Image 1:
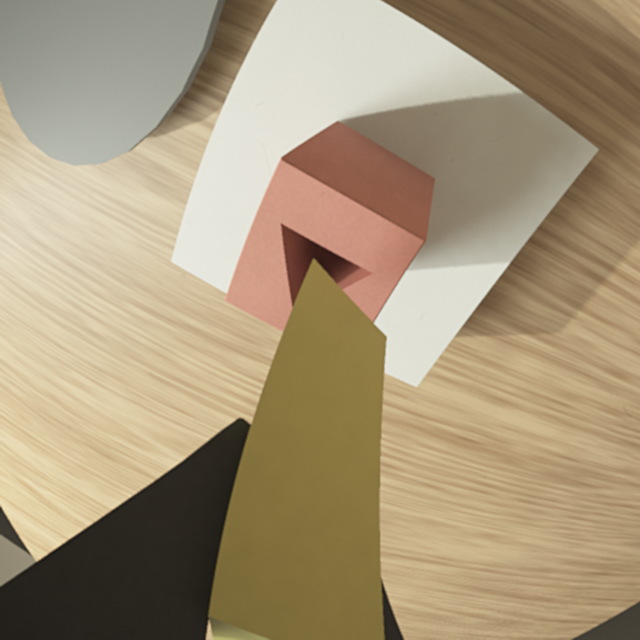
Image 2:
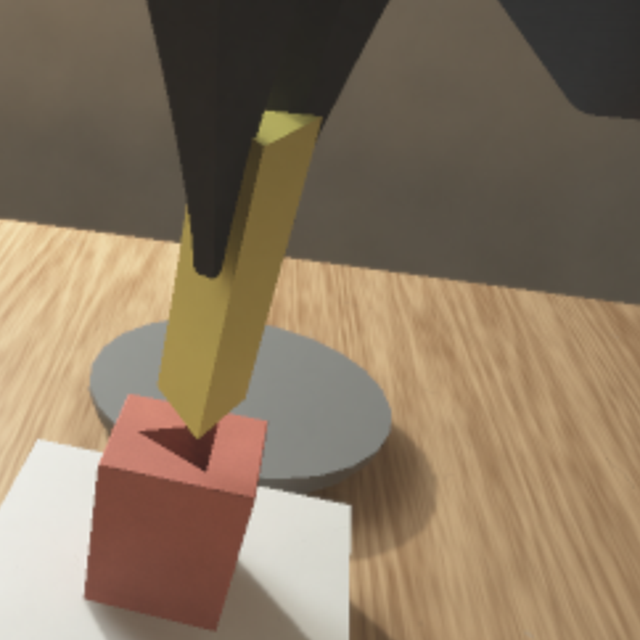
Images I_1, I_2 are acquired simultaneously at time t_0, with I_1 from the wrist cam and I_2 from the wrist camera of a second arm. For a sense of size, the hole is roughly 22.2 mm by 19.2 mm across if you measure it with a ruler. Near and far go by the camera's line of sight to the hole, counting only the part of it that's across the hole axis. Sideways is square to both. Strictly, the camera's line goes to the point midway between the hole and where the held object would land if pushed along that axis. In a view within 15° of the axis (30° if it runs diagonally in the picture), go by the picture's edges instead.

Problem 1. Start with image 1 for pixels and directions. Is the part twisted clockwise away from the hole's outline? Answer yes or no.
Yes
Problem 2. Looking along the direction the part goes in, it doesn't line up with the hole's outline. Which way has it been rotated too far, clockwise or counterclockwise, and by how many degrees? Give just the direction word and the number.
clockwise 23
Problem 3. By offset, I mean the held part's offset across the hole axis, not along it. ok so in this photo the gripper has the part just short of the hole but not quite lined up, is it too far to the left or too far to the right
too far to the right
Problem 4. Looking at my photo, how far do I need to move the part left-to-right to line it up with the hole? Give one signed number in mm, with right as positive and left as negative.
-6.2 mm
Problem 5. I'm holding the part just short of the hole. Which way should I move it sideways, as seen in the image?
Left.
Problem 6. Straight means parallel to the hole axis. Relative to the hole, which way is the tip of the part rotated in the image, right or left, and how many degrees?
Left, 3 degrees
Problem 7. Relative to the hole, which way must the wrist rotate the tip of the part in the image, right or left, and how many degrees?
Right, 3 degrees
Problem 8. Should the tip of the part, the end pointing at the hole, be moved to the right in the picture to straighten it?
Yes
